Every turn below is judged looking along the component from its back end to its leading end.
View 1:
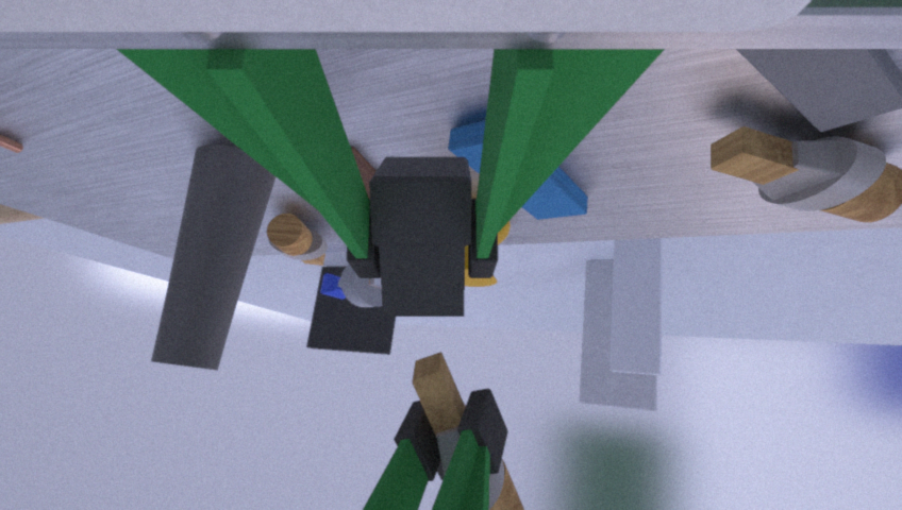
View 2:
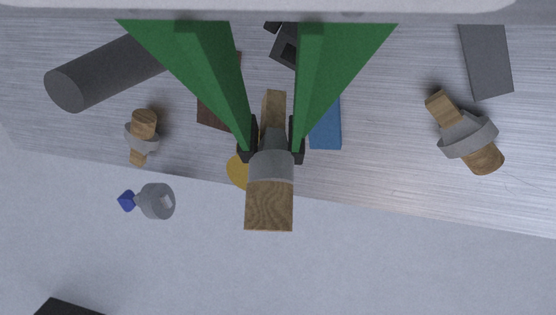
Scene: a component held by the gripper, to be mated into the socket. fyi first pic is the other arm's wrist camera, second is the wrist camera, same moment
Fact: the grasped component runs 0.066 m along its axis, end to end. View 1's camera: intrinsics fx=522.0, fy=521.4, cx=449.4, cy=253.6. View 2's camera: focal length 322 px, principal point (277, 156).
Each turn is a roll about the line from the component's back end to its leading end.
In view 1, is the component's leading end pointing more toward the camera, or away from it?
toward

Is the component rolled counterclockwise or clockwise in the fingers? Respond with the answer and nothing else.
clockwise
